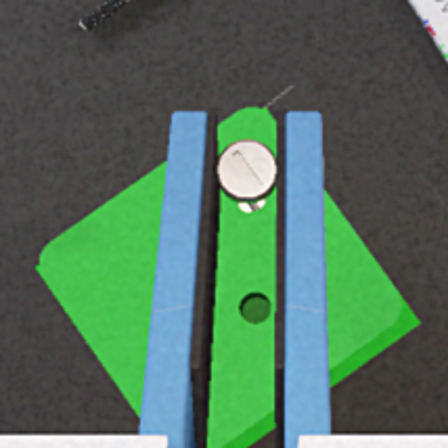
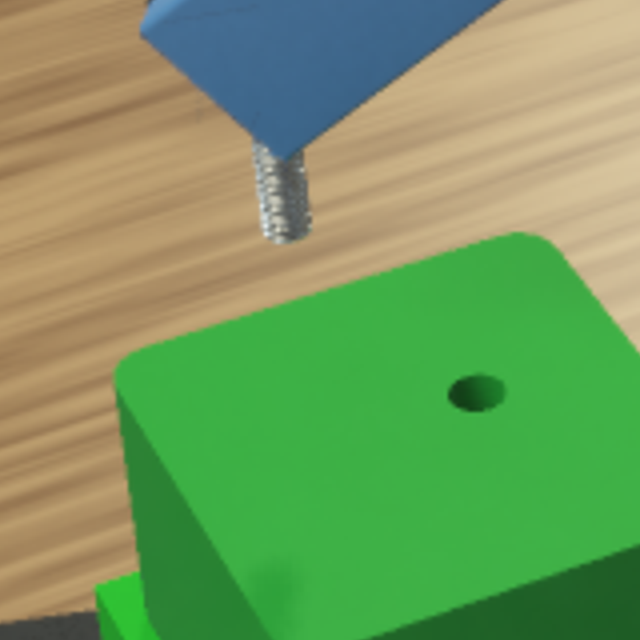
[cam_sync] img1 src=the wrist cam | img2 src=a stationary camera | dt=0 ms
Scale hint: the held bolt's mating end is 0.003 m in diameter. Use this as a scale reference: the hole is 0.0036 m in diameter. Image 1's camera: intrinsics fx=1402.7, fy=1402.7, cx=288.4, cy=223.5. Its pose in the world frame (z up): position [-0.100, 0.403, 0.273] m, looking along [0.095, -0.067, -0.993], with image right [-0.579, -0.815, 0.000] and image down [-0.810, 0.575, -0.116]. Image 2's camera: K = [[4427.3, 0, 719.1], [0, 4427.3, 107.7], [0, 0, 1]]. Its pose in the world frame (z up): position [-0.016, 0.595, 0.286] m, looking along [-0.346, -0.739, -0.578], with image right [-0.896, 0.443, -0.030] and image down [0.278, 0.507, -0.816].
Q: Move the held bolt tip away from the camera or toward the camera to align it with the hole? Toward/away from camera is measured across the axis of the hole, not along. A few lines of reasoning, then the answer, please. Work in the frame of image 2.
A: Tip at (287, 230), hole at (477, 393)
Gap along the axis ≈ 11.5 mm
Pushed straight in, it lands at (304, 381)
Its miss has a component of 28.1 px away from the camera
Scale that way ≈ 10.36 px/mm
Offset = 28.1 / 10.36 = 2.7 mm
Final answer: Toward
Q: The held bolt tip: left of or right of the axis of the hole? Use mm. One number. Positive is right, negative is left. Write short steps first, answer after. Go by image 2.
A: Tip at (287, 230), hole at (477, 393)
Gap along the axis ≈ 11.5 mm
Pushed straight in, it lands at (304, 381)
Its miss has a component of 171.4 px left
Scale that way ≈ 16.64 px/mm
Offset = 171.4 / 16.64 = 10.3 mm
Final answer: -10.3
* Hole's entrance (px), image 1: (255, 307)
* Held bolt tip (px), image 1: (250, 197)
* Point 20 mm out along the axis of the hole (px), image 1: (250, 296)
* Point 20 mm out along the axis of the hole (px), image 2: (456, 122)
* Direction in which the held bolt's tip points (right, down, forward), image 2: [0.04, 0.82, 0.57]
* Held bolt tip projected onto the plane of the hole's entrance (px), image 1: (253, 211)
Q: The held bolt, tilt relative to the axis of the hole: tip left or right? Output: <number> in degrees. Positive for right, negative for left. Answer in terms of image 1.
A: 0
